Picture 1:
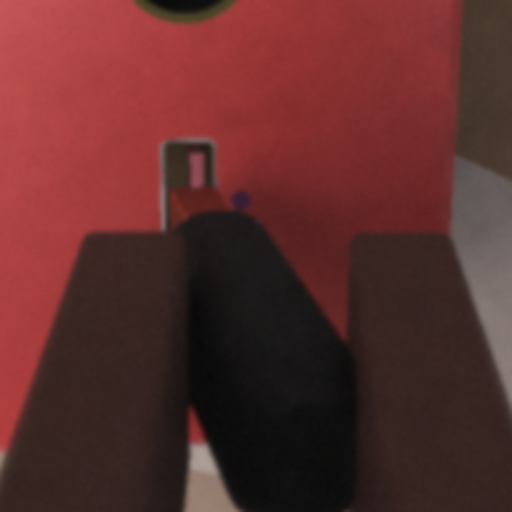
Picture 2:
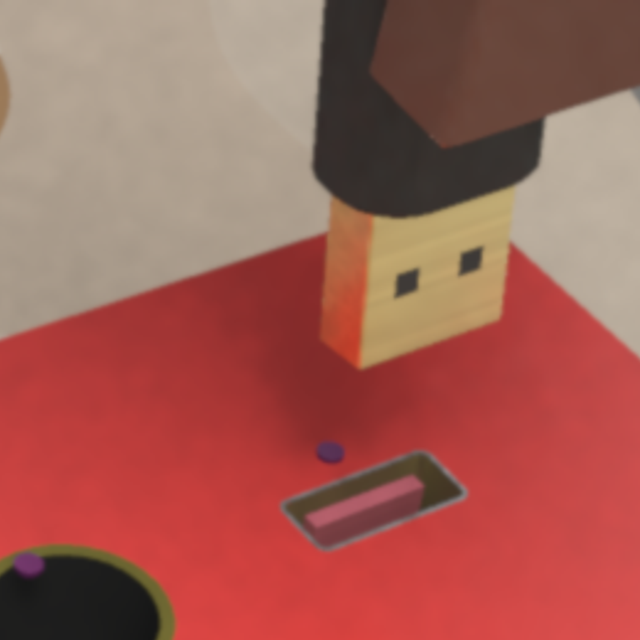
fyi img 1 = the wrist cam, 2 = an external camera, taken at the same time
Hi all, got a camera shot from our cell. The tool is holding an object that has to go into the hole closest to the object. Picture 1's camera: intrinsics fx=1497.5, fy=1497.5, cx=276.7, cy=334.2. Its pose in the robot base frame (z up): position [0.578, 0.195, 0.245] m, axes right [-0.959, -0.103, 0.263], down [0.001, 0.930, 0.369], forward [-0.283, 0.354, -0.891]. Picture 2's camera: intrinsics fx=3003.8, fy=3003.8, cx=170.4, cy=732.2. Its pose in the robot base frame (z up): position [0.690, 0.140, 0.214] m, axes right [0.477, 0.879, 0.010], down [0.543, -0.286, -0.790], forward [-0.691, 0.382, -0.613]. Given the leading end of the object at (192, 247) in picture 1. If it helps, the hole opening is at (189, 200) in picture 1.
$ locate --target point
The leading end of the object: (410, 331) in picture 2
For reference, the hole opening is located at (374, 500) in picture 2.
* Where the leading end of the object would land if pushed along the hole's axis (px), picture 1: (187, 199)
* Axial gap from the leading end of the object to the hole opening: 15.3 mm
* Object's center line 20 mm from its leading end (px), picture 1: (235, 324)
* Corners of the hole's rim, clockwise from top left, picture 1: (163, 142), (213, 141), (214, 257), (166, 258)
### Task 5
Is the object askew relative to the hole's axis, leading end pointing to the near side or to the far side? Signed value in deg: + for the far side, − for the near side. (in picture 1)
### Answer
-0.8
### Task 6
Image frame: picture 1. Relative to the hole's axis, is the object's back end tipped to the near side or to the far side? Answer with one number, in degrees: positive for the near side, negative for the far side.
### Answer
-0.8
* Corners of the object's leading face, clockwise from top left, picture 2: (317, 340), (459, 291), (501, 321), (358, 372)
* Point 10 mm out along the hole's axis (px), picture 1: (192, 231)
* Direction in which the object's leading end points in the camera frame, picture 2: [-0.03, 0.77, 0.64]
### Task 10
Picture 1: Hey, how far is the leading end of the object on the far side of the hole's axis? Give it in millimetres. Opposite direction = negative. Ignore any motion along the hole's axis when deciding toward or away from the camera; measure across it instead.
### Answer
-0.2
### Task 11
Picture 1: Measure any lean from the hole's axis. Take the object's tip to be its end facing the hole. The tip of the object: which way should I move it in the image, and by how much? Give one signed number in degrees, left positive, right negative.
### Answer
-7.8°
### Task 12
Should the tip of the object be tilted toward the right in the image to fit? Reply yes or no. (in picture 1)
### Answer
yes
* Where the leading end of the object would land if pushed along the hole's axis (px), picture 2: (373, 502)
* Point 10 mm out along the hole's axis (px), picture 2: (397, 390)
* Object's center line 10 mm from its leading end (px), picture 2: (423, 198)
